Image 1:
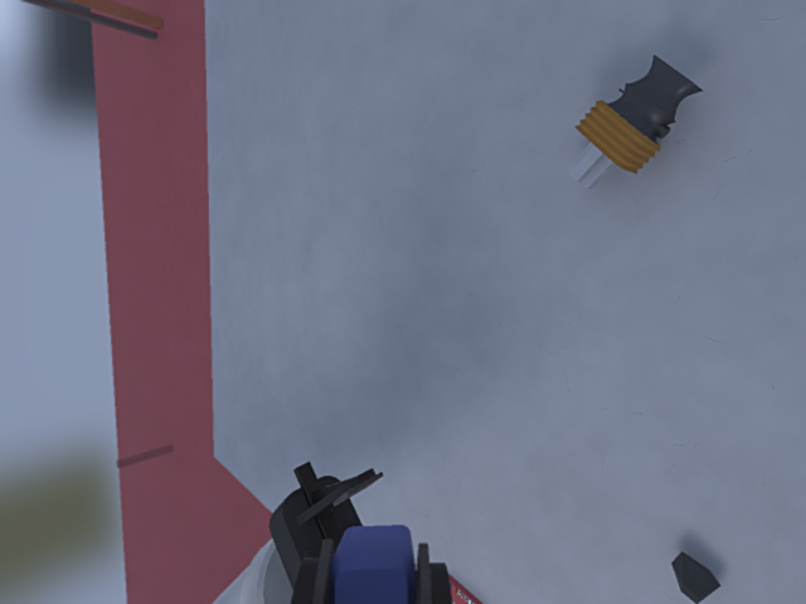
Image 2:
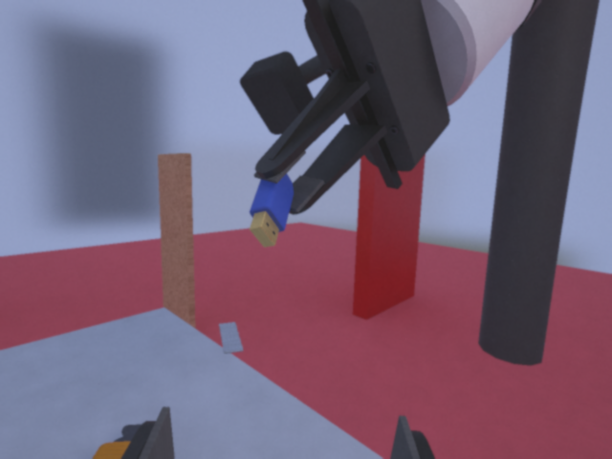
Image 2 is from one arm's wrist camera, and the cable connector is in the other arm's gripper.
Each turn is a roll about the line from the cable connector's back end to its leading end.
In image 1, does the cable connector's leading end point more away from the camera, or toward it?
away
